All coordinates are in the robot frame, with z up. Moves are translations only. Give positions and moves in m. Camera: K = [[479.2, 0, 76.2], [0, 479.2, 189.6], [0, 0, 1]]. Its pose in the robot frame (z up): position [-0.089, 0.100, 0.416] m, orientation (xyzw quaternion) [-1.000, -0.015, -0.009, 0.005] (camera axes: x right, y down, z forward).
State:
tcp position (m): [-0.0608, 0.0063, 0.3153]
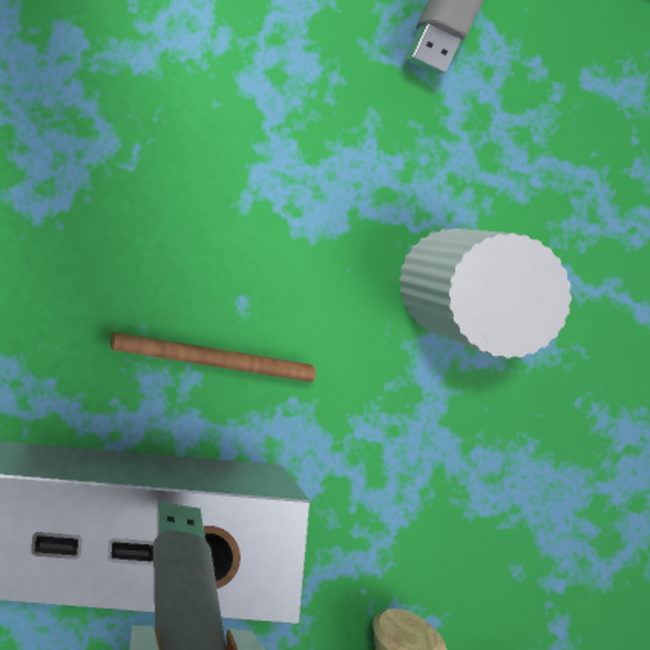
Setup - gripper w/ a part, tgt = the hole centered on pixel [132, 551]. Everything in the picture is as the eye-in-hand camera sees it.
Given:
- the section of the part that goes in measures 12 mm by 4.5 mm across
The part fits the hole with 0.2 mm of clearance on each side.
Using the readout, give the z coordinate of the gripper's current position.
0.3153
